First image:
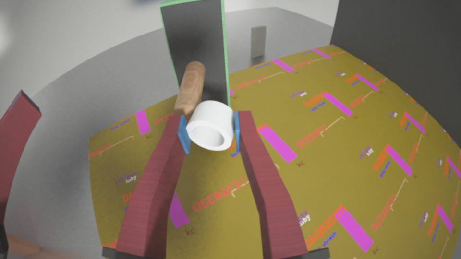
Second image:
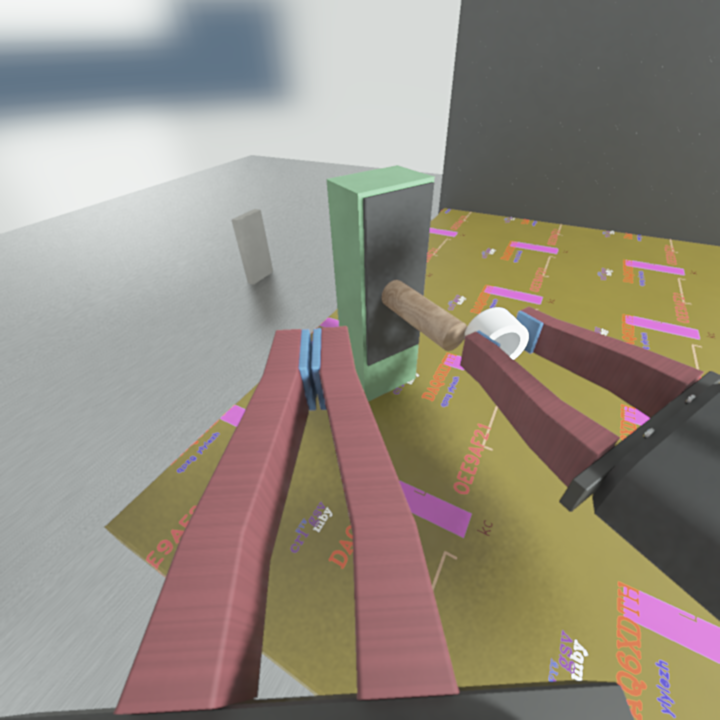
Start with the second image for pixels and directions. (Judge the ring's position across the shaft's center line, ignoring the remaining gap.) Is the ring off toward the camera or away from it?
away
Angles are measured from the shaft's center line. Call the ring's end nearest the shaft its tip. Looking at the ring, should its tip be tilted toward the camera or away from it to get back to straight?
toward
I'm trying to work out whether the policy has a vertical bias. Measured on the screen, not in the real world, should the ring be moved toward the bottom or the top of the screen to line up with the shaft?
Bottom
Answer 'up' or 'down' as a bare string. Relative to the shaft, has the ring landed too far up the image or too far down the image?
up
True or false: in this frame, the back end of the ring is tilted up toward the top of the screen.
False
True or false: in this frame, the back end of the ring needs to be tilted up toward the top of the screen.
True
